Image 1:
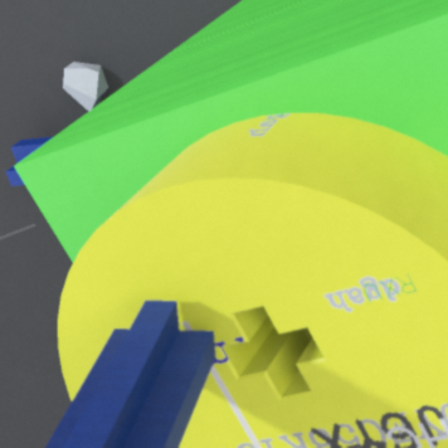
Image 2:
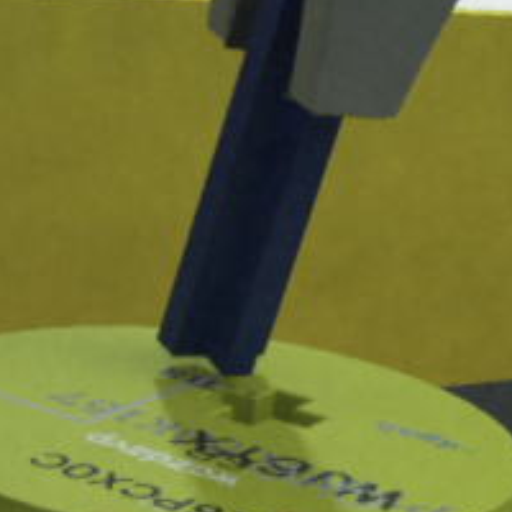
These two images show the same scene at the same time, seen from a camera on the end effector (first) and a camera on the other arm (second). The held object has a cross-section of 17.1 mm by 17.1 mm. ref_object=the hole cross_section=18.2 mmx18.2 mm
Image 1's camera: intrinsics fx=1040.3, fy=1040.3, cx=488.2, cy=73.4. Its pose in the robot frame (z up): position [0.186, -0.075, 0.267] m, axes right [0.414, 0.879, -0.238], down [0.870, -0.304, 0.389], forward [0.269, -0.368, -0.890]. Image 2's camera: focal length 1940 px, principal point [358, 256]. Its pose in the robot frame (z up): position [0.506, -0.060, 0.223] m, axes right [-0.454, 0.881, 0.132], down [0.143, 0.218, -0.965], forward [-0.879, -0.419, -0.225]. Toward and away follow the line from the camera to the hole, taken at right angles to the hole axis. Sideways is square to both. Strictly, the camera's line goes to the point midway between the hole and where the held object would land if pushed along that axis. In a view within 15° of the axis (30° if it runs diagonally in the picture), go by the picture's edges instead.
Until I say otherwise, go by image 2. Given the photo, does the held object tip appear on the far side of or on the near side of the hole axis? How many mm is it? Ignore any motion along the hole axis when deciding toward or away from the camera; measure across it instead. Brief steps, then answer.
Image 2: tip at [210, 349], hole at [263, 406]
Image 1: tip at [166, 341], hole at [271, 354]
Let g be the gap along the axis, d the offset away from image 2's camera, and s the offset to the right in image 2
s ≈ -9.1 mm
In image 2 it looks 7.9 mm out along the axis: 0.95 g + 0.31 d + 0.01 s = 7.9
In image 1 it looks -16.4 mm across the axis (right is positive): -1.0 d + 0.08 s = -16.4
Solving: g = 3.3 mm, d = 15.7 mm
Final answer: 15.7 mm to the far side

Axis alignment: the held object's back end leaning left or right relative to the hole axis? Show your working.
Tip at [210, 349]
30 mm back along its center line: [265, 177]
If it were straight, that would be at [232, 161]
The difference has a component of 34.5 px right
At about 6.6 px/mm, that's 34.5 / 6.6 = 5.2 mm
Its back end leans asin(5.2 / 30) = 10° that way, so its tip points left
Final answer: right

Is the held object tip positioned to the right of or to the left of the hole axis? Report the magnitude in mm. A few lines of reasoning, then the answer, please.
Tip at [210, 349], hole at [263, 406]
Gap along the axis ≈ 3.3 mm
Pushed straight in, it lands at [207, 369]
Its miss has a component of 59.6 px left
Scale that way ≈ 6.55 px/mm
Offset = 59.6 / 6.55 = 9.1 mm
Final answer: 9.1 mm left

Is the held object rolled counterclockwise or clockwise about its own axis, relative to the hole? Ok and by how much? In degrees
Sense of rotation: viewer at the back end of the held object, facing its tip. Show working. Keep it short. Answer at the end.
Across its tip, its midline runs from [165, 349] to [252, 348]
Matched to the hole, that would run from [180, 361] to [237, 337]
So it's rolled about 25° clockwise
Final answer: 25 deg clockwise

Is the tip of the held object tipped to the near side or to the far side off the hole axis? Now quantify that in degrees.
9 deg to the far side
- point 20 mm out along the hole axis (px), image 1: [217, 434]
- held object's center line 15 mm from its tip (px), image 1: [138, 397]
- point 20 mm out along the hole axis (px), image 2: [279, 277]
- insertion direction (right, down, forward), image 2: [-0.13, 0.97, 0.23]
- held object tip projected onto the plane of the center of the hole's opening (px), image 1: [175, 329]

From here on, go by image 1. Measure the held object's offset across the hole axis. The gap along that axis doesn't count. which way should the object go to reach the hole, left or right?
right
